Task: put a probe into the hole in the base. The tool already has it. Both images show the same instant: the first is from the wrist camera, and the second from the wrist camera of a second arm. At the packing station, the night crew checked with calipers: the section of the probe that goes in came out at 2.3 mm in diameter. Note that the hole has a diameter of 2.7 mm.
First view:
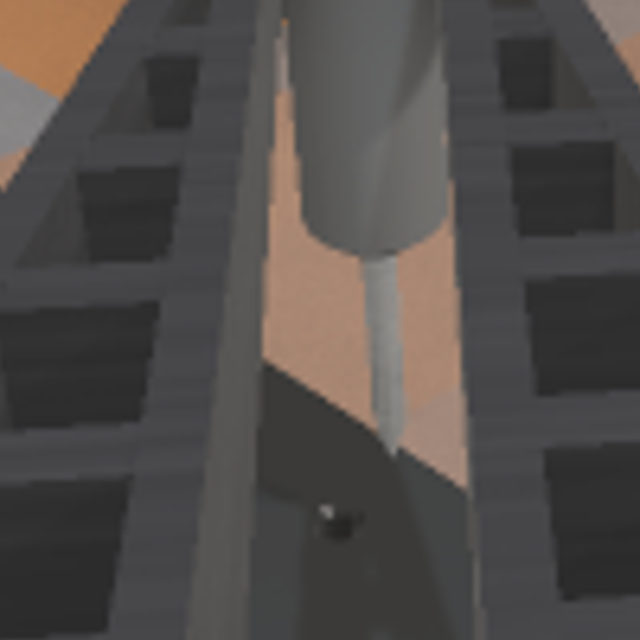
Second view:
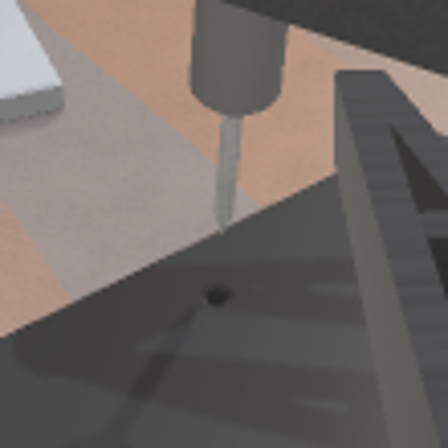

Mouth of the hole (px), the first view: (339,521)
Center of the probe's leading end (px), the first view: (392,454)
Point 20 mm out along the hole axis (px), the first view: (351,291)
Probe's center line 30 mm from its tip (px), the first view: (368,103)
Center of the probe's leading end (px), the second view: (221,233)
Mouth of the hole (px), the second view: (217,294)
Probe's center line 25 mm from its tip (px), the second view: (237,60)
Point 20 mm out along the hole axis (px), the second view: (219,150)
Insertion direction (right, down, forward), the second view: [-0.03, 0.81, 0.59]
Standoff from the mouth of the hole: 6 mm
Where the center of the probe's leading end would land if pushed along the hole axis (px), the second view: (221,274)
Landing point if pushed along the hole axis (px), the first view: (388,521)
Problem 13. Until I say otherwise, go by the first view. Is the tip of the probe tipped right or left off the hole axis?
Right
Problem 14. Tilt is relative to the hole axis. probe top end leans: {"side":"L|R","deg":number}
{"side":"L","deg":6}
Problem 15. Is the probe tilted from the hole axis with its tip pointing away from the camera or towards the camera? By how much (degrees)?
Away, 4°
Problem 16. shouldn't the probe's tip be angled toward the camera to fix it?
yes
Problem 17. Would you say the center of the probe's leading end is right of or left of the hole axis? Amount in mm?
Right, 3 mm
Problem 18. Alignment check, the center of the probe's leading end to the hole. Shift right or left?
Left
